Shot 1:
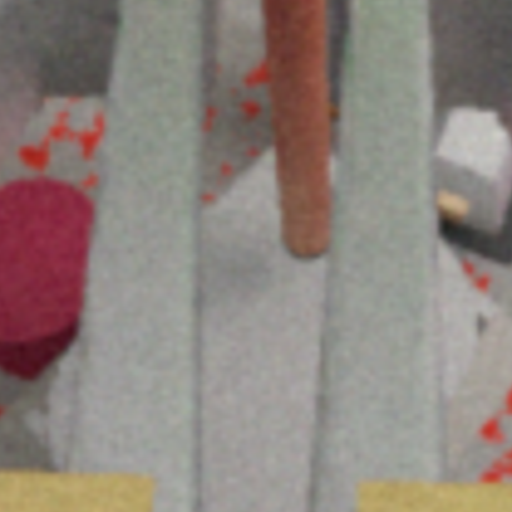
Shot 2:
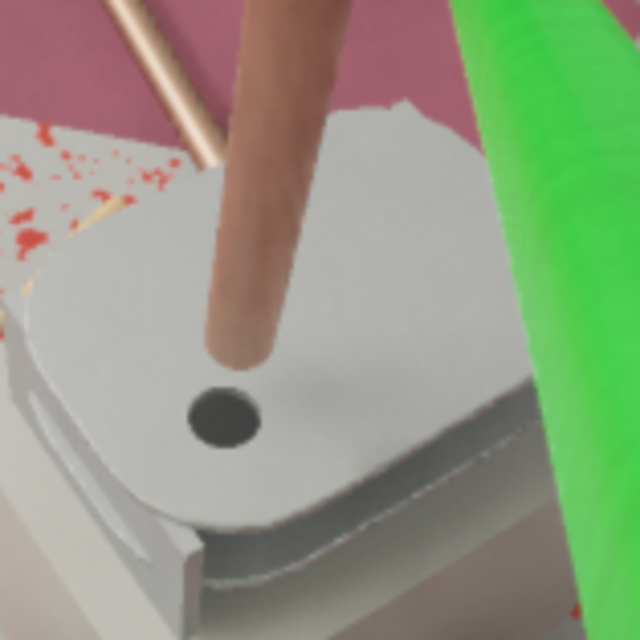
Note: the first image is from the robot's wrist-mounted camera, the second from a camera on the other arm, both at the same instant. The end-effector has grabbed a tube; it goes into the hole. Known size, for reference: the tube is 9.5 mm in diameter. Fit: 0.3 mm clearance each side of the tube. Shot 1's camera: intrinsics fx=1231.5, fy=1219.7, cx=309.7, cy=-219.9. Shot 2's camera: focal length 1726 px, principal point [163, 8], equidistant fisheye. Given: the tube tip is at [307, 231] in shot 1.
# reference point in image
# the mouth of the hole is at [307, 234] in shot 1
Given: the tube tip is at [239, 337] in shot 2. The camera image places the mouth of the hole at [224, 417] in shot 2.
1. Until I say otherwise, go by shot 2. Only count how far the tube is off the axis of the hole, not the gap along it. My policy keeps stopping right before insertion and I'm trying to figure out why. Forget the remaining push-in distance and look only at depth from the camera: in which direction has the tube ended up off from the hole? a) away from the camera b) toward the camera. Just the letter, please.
a
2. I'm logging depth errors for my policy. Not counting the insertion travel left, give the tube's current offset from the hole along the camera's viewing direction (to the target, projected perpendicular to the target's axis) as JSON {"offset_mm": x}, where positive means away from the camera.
{"offset_mm": 4}
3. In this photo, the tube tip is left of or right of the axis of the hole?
right
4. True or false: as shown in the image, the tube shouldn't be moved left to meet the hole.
False
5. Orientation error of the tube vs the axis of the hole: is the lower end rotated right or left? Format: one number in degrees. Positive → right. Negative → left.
-2
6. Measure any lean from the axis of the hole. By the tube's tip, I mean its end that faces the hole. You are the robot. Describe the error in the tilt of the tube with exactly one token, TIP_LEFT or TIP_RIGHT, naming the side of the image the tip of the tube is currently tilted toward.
TIP_LEFT
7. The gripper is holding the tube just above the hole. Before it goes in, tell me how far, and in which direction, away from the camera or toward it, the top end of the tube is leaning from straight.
13 degrees, toward the camera
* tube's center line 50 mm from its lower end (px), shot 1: [296, 64]
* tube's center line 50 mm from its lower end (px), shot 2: [270, 163]
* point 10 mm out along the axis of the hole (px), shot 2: [227, 377]
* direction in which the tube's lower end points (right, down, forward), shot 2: [-0.03, 0.54, 0.84]
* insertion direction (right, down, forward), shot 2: [-0.01, 0.72, 0.70]
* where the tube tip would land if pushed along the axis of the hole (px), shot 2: [234, 395]
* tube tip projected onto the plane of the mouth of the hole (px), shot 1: [304, 254]
